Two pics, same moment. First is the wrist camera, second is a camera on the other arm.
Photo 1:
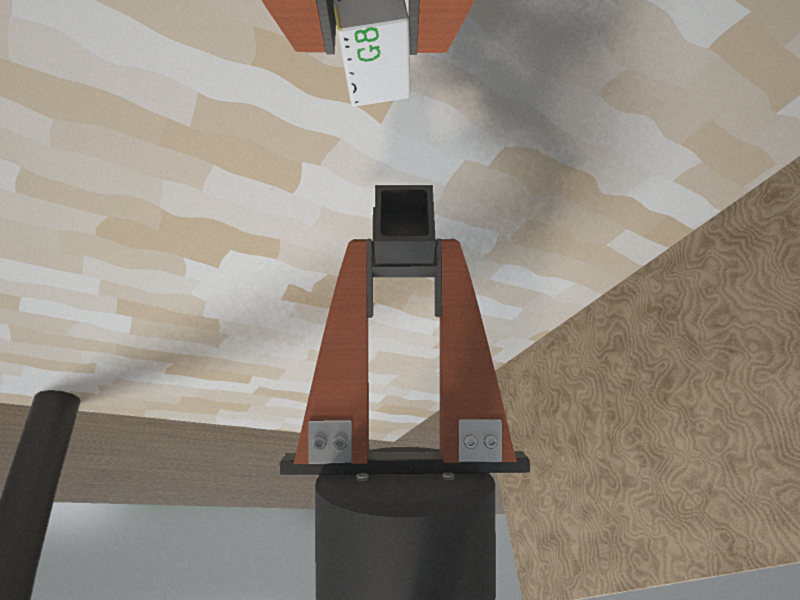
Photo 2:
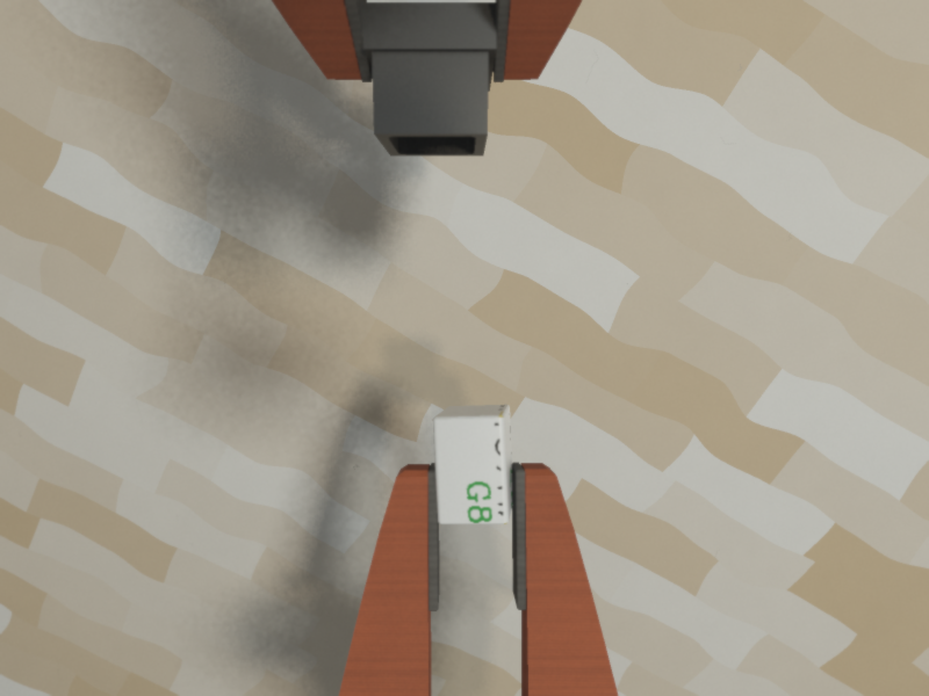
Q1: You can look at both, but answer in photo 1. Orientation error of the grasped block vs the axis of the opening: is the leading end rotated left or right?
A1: right

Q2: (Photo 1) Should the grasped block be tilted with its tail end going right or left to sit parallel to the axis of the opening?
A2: right

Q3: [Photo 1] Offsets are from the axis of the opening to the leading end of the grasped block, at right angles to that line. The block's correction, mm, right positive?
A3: 9.0 mm

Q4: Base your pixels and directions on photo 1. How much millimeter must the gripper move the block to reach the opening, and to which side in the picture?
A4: 9.0 mm to the right

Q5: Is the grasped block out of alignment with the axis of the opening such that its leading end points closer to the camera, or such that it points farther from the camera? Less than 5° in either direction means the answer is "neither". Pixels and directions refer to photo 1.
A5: farther

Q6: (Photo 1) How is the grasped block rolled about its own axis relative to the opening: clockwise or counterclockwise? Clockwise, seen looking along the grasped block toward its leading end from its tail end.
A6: counterclockwise

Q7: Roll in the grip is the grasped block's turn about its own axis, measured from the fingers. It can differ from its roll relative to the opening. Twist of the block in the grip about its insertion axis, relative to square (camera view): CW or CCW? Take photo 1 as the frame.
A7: CCW

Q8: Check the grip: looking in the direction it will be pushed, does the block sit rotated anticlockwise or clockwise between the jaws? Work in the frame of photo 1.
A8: It sits rotated anticlockwise between the jaws.
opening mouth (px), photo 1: [404, 212]
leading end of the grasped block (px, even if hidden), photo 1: [376, 74]
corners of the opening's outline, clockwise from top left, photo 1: [380, 189], [427, 189], [429, 236], [380, 236]
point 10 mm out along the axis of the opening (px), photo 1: [404, 195]
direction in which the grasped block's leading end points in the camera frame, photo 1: [0.04, 0.34, 0.94]
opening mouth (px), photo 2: [434, 146]
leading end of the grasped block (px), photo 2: [473, 410]
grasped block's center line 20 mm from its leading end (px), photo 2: [477, 492]
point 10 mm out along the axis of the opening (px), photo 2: [434, 191]
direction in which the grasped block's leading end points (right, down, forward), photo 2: [-0.05, -1.00, -0.02]
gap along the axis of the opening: 61.6 mm
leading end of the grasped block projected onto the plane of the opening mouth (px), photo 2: [474, 145]
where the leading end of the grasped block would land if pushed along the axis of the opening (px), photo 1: [381, 213]

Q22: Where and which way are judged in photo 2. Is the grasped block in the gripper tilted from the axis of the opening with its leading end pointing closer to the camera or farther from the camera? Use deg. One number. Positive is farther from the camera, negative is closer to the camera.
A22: 8
